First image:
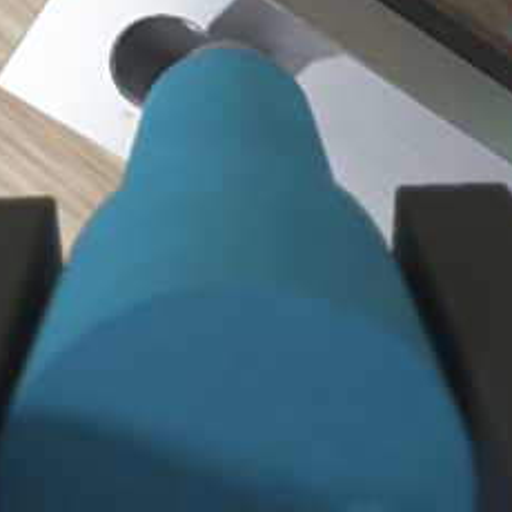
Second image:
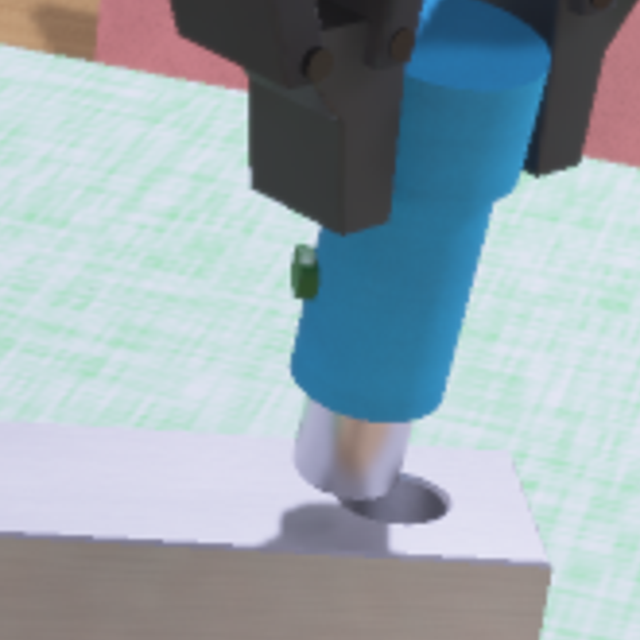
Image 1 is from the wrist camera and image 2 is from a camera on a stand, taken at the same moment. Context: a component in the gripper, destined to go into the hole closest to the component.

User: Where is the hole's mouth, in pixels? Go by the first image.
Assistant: x=164, y=65
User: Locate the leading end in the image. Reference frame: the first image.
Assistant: x=225, y=90
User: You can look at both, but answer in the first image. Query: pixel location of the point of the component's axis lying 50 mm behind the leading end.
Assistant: x=229, y=273
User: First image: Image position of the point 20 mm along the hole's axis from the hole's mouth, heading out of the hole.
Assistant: x=148, y=128
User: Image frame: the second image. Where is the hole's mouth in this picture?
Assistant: x=392, y=497
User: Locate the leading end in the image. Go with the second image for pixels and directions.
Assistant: x=345, y=468
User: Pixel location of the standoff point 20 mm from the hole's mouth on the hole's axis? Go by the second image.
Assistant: x=409, y=381
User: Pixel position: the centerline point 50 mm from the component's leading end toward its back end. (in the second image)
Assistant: x=413, y=186
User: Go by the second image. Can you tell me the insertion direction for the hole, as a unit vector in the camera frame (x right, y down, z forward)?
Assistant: [-0.11, 0.83, 0.54]
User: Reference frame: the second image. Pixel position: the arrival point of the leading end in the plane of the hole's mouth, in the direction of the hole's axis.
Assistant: x=339, y=509
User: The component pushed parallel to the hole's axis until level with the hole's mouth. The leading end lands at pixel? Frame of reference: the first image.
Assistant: x=227, y=70
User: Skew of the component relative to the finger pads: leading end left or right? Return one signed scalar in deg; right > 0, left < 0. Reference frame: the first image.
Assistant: 0
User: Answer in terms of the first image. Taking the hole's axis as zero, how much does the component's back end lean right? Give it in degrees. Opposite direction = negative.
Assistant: 1
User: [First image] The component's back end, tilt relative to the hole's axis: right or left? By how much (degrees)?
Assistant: right, 1°
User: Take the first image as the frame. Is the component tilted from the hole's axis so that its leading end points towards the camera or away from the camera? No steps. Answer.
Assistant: away
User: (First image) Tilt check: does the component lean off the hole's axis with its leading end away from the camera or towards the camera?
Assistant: away
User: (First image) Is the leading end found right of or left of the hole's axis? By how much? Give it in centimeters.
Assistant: right, 1.07 cm
